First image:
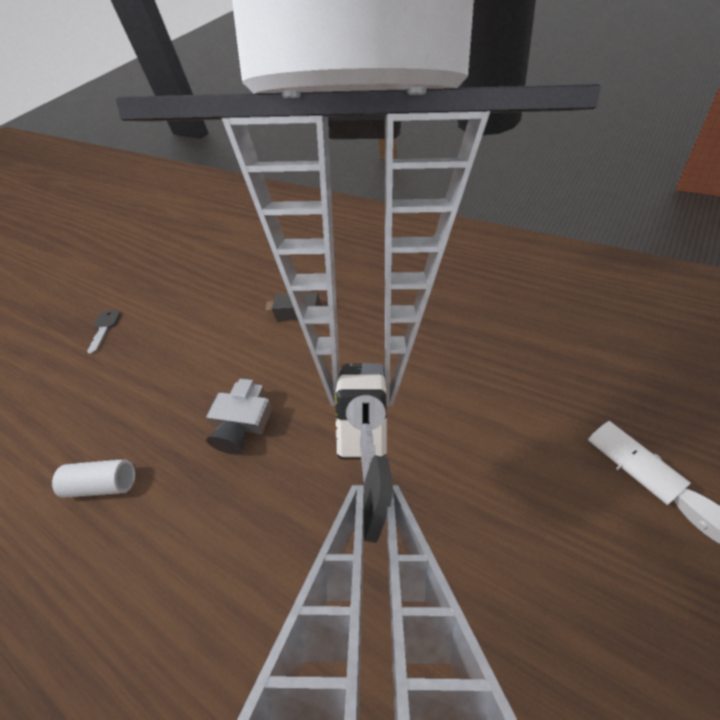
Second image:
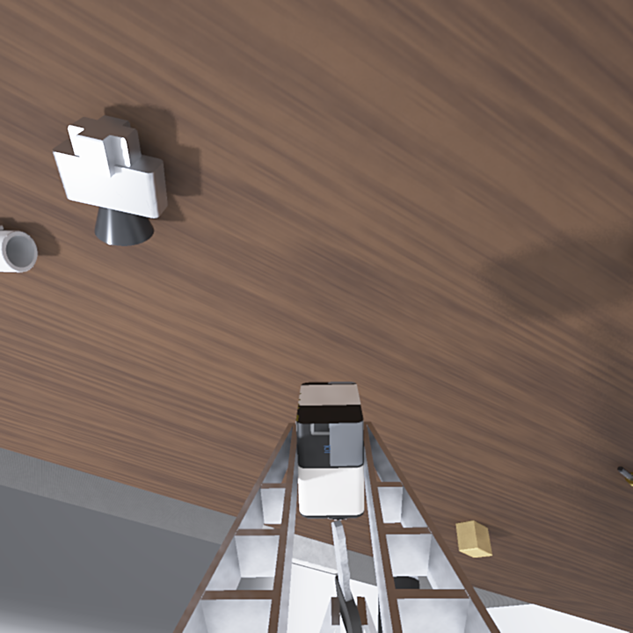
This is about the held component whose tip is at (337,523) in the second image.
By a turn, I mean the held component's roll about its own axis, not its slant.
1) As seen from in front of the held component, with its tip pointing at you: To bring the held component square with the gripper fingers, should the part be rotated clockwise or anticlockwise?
clockwise

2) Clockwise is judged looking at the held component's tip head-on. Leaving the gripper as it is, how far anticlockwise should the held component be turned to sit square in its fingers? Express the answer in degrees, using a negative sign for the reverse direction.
-16
